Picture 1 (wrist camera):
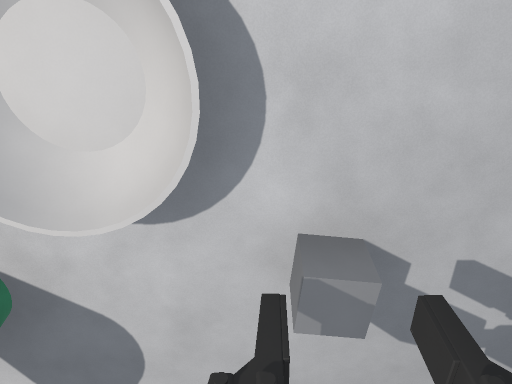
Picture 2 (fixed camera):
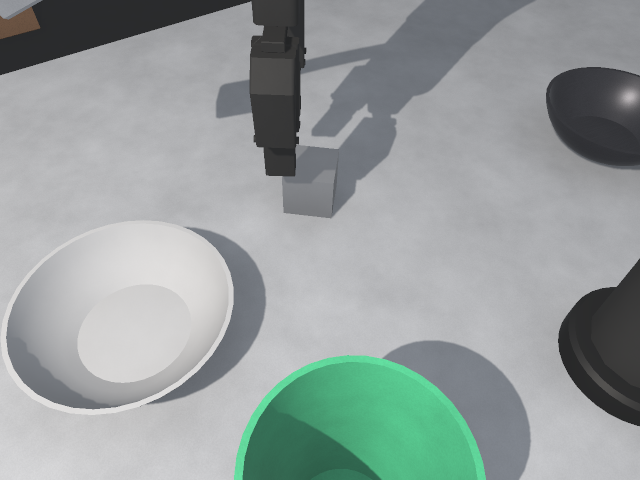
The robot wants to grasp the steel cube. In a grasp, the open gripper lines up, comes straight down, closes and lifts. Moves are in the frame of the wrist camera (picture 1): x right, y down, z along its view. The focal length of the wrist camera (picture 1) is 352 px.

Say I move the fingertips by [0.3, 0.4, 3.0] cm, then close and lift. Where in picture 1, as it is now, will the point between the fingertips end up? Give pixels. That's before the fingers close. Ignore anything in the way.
[339, 300]

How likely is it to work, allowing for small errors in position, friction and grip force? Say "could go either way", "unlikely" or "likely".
likely
